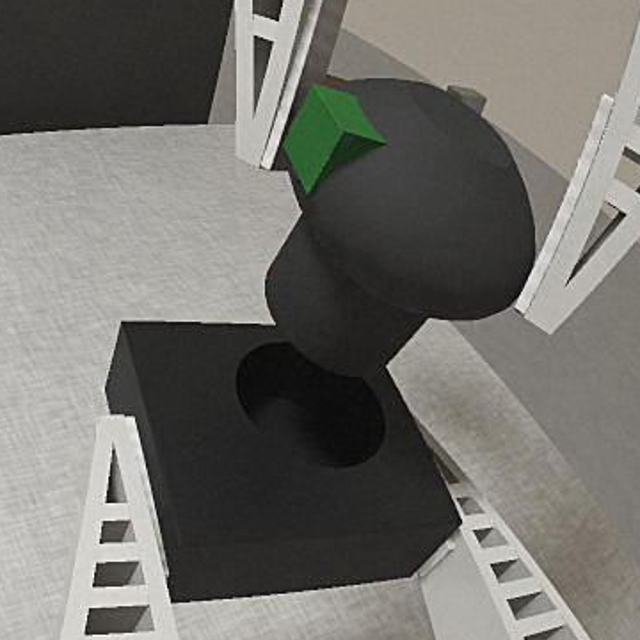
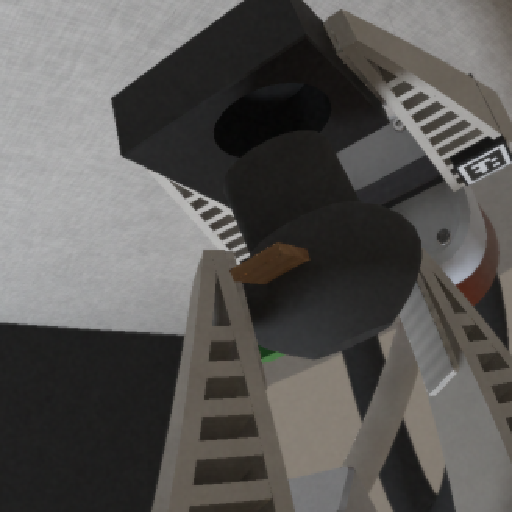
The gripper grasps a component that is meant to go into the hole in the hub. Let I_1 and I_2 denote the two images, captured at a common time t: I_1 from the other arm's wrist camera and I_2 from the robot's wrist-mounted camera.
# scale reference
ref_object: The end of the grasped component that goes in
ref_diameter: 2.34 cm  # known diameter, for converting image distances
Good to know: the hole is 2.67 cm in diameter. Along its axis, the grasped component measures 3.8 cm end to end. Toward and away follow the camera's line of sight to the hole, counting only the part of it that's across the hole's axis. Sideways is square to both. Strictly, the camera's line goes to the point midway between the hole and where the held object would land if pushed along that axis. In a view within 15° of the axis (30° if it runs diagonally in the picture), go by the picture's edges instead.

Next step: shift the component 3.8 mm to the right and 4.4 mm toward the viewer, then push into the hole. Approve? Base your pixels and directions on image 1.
No. Tilt the component's back end 10° to the left and 4° away from the viewer, pivoting on its leading end. Then make that move, and guide it straight in.
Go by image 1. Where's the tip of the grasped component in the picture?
(328,316)
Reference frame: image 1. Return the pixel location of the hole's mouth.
(312,400)
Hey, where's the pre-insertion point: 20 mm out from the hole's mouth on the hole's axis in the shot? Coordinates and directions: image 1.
(362,302)
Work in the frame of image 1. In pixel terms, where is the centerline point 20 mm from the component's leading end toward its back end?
(395,222)
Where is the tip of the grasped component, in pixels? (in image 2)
(274,163)
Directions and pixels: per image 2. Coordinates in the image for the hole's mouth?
(273,123)
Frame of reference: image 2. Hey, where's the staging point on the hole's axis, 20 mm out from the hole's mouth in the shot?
(298,205)
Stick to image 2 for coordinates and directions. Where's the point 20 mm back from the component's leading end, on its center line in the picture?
(316,254)
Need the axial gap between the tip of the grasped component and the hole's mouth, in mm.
12.4
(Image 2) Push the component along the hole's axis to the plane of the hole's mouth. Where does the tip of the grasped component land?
(258,113)
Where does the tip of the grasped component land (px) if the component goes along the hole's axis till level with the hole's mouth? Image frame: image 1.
(300,373)
